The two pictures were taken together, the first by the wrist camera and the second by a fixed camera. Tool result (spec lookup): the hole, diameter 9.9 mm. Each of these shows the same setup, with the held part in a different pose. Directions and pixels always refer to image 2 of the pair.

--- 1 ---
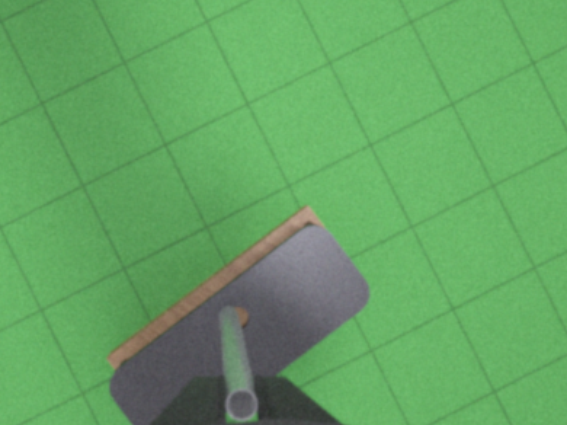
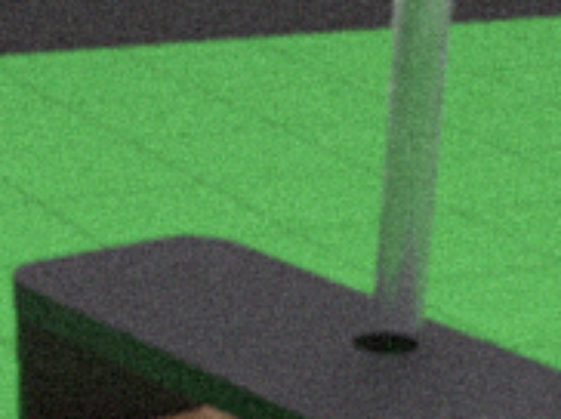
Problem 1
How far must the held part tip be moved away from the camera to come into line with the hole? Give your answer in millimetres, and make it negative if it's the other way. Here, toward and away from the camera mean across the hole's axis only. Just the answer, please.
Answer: -3.6
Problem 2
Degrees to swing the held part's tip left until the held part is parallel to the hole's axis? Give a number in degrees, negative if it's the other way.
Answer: -2
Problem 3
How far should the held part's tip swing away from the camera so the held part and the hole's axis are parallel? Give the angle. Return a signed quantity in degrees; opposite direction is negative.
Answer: 0
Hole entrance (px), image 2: (386, 343)
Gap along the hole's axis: 2.2 mm

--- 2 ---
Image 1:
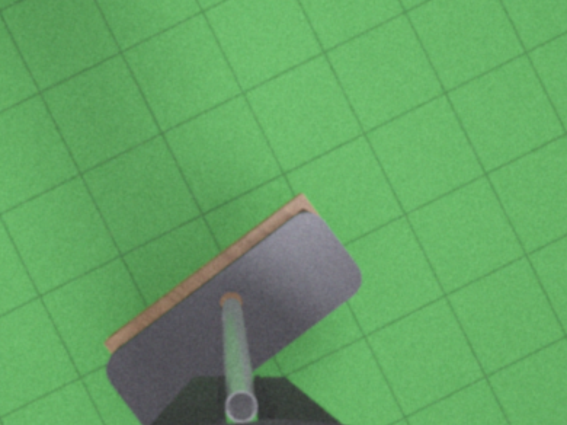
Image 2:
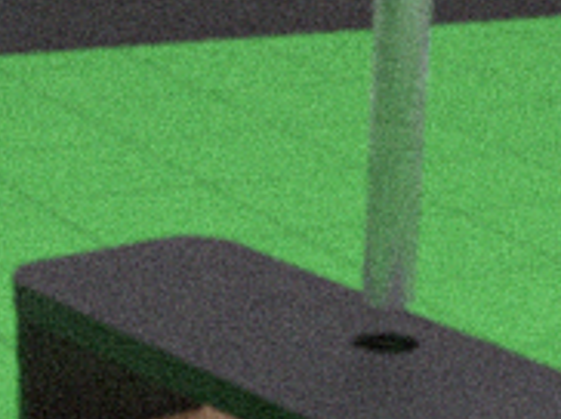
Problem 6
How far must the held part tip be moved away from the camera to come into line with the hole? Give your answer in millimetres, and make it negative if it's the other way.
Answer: 0.0
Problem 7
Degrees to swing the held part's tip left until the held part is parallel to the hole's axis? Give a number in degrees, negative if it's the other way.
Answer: 0
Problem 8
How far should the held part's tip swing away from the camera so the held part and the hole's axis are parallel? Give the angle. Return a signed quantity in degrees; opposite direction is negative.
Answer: 0
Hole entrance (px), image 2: (386, 343)
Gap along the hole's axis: 6.6 mm

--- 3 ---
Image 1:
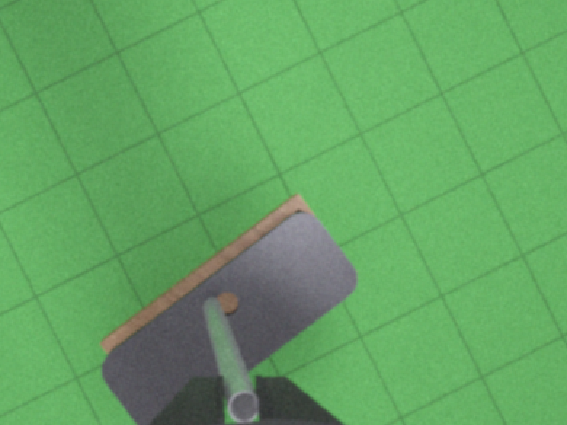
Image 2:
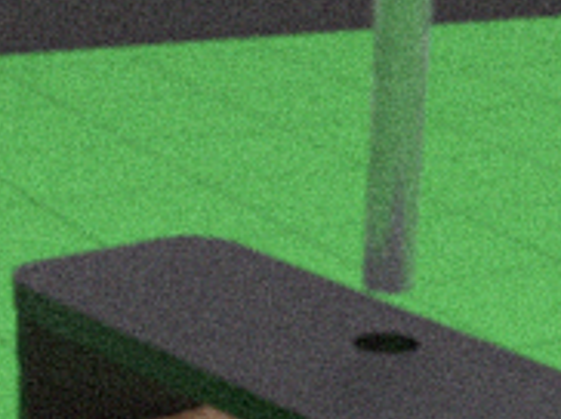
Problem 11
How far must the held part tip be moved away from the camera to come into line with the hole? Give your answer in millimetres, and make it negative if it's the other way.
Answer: -6.2
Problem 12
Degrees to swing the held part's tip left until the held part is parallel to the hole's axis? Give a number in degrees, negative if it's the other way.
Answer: 0
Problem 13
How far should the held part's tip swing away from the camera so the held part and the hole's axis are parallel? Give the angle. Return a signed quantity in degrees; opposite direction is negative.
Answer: -5
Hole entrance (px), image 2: (386, 343)
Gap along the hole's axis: 6.9 mm
